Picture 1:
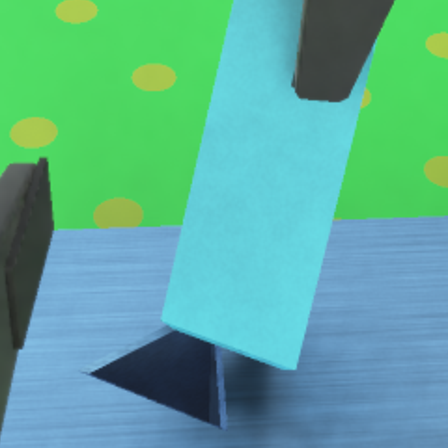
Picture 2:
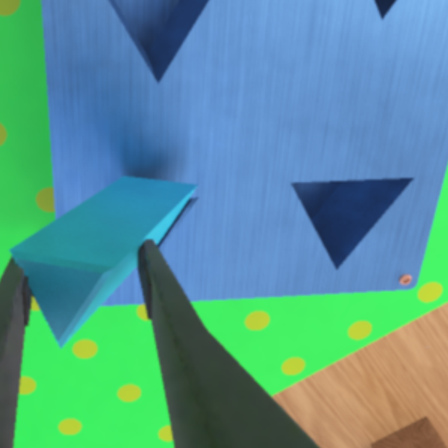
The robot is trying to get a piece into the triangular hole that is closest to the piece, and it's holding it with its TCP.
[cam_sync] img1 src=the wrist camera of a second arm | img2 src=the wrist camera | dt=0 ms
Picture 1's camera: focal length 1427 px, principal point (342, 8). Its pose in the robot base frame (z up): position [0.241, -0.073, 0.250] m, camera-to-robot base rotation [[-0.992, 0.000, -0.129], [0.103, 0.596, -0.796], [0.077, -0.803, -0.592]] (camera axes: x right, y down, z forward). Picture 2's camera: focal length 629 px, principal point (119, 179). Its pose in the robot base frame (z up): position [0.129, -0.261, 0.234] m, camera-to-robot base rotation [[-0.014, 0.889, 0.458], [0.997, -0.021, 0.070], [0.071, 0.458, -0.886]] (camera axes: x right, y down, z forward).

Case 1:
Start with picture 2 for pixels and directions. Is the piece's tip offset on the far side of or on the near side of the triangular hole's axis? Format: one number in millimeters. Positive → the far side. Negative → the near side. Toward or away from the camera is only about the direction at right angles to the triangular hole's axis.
-10.9
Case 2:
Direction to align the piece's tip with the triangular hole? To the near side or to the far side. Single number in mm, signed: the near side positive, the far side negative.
-10.9
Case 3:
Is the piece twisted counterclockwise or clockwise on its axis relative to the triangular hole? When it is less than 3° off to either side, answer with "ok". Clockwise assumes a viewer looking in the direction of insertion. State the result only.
ok
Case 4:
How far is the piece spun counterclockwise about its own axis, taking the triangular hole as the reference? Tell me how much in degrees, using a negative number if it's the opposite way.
0
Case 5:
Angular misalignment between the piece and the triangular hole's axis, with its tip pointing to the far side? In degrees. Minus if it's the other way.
19
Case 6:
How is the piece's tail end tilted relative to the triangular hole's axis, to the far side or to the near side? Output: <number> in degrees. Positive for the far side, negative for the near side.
-19
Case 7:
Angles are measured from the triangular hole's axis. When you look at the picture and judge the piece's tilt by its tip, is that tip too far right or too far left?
The tip is too far right.
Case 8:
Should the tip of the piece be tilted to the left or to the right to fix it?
The tip should be tilted to the left.
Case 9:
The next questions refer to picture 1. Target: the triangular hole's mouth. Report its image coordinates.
(174, 365)
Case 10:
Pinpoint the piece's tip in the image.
(241, 338)
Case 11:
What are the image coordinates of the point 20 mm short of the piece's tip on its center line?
(268, 228)
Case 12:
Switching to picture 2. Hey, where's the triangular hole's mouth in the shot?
(155, 220)
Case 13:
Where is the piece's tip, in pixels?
(160, 200)
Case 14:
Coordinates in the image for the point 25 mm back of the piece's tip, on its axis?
(134, 223)
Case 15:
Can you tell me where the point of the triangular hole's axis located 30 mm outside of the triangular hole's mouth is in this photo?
(168, 272)
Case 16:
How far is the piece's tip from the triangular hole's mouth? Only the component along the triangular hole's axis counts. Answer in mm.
6.7 mm
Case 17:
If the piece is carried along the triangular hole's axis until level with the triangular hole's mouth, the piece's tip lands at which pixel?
(157, 190)
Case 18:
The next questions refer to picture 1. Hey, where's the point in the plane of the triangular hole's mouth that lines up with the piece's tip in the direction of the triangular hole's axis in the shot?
(240, 364)
